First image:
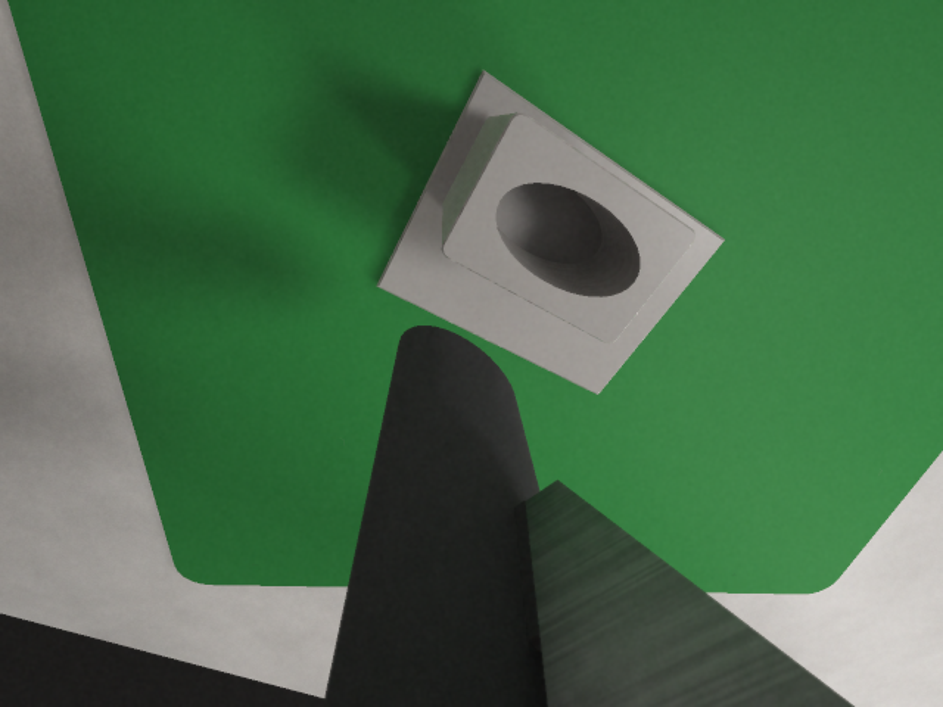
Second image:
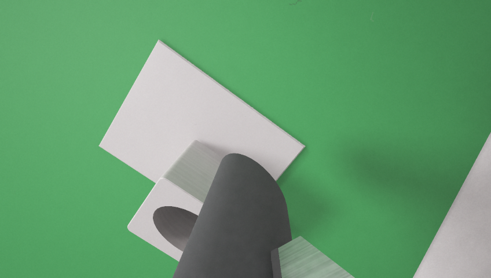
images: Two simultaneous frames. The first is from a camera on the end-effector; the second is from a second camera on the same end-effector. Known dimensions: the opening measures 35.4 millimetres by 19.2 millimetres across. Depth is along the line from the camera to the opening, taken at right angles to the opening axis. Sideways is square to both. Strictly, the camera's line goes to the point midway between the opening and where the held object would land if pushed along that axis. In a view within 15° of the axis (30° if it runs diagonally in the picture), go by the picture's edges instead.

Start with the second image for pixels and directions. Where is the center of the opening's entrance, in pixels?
(190,234)
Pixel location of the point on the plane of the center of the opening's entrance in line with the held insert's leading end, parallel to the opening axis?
(254,181)
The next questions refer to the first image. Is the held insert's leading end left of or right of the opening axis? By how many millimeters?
32.3 mm left
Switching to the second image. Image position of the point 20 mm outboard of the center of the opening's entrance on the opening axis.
(176,268)
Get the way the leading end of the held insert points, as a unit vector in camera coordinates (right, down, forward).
[0.07, -0.30, 0.95]
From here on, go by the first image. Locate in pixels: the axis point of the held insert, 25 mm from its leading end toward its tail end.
(465,460)
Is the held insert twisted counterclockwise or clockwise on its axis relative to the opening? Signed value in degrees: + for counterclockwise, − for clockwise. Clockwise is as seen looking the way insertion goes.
-18
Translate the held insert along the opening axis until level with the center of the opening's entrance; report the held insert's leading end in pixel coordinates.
(459,360)
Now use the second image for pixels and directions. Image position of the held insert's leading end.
(254,191)
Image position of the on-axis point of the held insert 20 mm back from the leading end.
(251,224)
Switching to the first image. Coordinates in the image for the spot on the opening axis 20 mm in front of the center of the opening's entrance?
(601,273)
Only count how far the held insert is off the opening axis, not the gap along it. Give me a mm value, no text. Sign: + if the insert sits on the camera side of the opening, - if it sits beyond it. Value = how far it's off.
-17.2
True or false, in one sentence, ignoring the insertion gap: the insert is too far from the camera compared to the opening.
True, it is too far from the camera.
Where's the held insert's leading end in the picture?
(460,380)
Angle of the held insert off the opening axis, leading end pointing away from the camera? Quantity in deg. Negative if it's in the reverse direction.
0
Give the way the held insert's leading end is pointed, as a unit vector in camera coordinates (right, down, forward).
[-0.07, -0.46, 0.88]
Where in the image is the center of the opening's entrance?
(570,243)
